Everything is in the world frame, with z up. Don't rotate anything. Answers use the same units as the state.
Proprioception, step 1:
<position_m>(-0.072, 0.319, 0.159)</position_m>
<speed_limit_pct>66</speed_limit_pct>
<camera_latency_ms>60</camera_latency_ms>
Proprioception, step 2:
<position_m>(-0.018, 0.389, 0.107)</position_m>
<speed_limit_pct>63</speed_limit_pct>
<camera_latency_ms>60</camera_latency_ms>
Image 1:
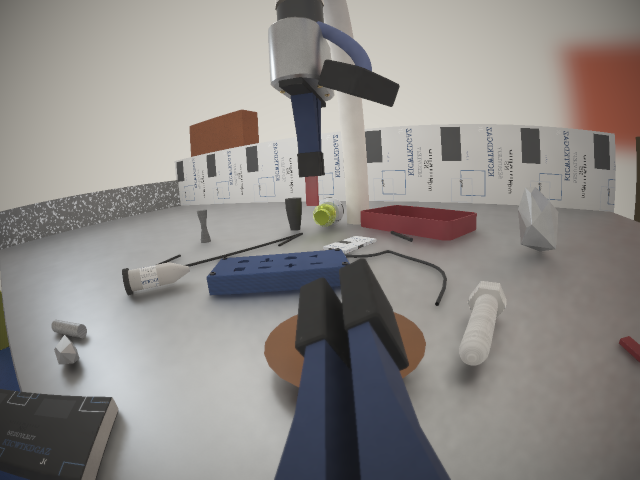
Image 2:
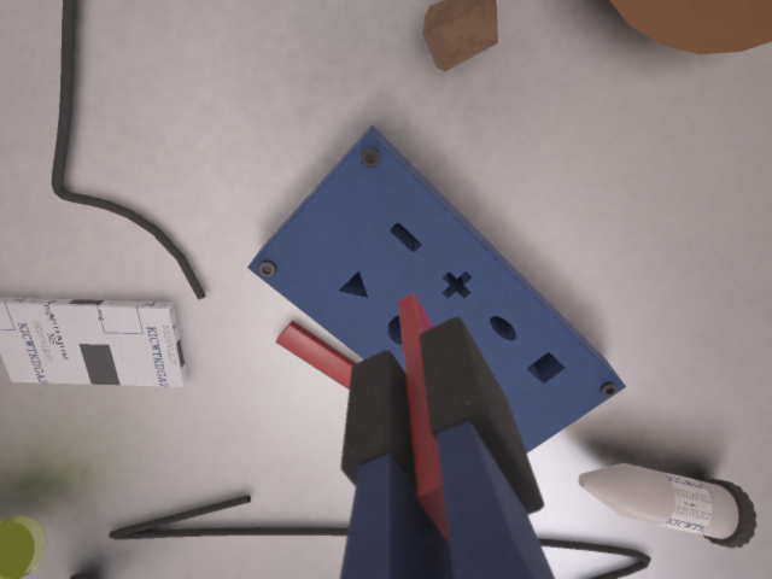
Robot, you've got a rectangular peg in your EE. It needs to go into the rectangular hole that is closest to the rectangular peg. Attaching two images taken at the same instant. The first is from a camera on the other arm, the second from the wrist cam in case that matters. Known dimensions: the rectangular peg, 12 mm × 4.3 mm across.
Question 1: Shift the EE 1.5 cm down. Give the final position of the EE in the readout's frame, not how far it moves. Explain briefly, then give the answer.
Now at (-0.018, 0.389, 0.107)
Move by (0.000, 0.000, -0.015)
x: -0.018 + 0.000 = -0.018
y: 0.389 + 0.000 = 0.389
z: 0.107 - 0.015 = 0.092
So: (-0.018, 0.389, 0.092)

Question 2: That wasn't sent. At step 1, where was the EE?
(-0.072, 0.319, 0.159)
